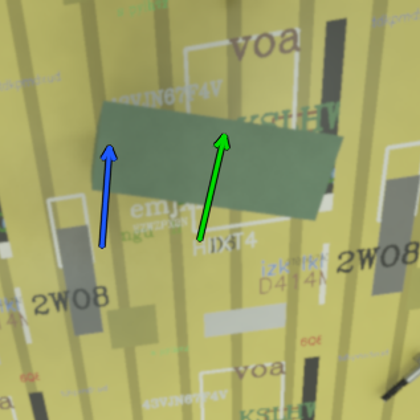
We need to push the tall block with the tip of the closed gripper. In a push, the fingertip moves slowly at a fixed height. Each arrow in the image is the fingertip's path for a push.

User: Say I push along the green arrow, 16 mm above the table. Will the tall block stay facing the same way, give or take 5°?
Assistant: No

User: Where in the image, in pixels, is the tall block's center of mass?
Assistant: (176, 161)

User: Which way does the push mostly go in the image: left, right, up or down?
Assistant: up

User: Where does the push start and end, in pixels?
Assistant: From (199, 239) to (224, 136)
